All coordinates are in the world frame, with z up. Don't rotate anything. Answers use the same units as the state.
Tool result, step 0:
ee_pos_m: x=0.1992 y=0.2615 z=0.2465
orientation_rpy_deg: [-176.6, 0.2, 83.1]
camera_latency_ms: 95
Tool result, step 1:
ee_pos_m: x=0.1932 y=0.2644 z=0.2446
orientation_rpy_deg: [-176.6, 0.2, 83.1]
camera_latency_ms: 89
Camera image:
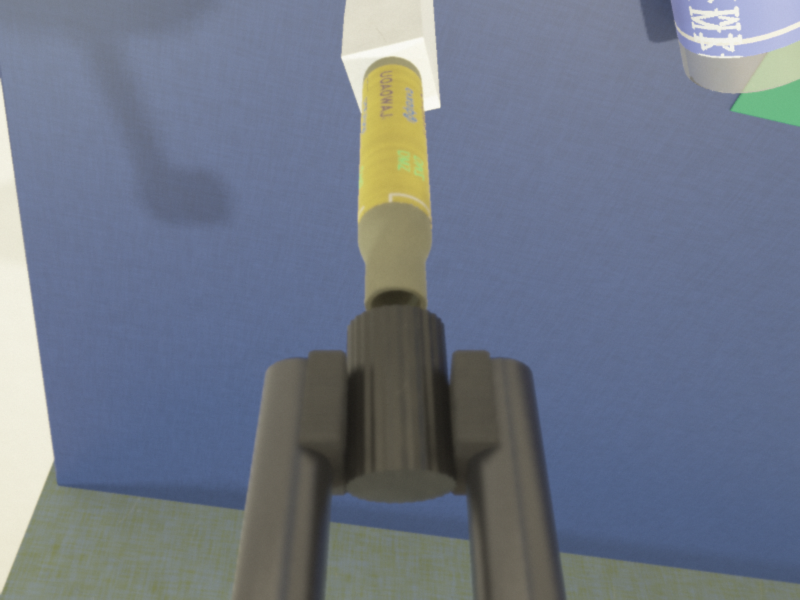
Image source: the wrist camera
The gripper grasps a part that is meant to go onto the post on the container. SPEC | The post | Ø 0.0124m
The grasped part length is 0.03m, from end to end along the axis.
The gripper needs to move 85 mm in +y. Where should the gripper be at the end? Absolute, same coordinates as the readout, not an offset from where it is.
x=0.1932 y=0.3494 z=0.2446
